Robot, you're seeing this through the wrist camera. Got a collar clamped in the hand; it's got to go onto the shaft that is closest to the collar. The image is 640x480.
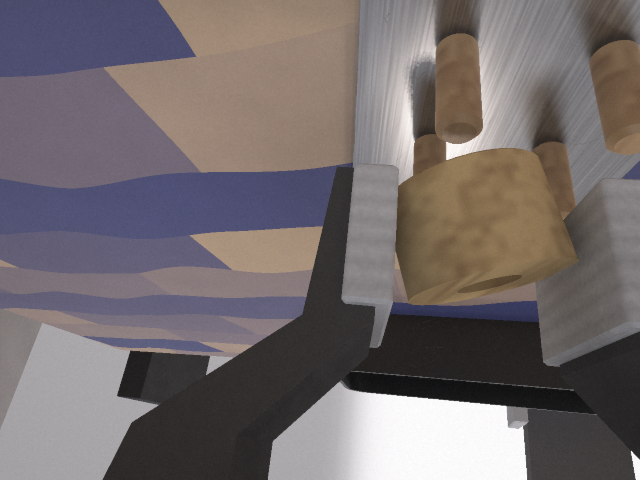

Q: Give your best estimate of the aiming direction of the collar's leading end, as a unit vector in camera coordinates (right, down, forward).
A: [-0.18, -0.93, 0.31]

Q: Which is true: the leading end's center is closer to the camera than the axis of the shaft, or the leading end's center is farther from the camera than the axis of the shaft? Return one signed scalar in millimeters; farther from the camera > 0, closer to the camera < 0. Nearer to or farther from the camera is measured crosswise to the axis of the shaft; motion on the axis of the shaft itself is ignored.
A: -0.6

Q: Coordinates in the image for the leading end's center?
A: [458, 187]

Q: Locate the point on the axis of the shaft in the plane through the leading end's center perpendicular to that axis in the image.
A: [460, 189]

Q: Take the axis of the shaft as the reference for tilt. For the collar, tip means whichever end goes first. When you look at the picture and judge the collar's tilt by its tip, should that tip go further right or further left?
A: The tip should go further right.

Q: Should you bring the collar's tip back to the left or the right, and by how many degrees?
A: The right, 14.3°

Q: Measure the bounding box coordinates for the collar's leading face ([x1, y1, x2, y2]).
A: [384, 147, 538, 218]

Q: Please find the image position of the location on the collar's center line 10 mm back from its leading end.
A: [477, 247]

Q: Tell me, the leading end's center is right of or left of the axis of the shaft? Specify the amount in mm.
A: 0.2 mm left

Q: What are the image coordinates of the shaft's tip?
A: [458, 133]

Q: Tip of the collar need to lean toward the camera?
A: No

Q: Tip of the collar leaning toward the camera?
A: Yes

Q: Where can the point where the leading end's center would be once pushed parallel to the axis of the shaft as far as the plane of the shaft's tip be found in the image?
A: [457, 131]
